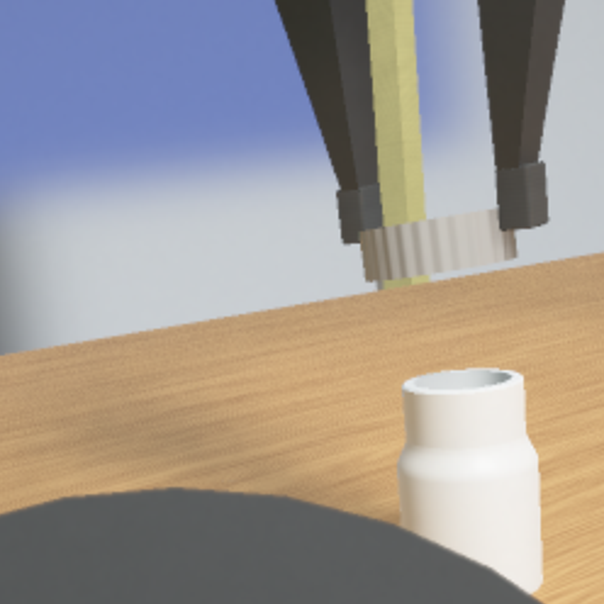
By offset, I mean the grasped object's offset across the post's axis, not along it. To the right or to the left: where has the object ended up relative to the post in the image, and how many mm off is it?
To the left, 3.8 mm

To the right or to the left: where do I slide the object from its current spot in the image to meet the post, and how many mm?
To the right, 3.8 mm

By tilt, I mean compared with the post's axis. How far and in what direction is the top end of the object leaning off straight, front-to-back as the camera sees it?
1.8° away from the camera

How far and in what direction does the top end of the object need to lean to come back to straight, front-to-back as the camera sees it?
1.8° toward the camera

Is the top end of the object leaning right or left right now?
Left
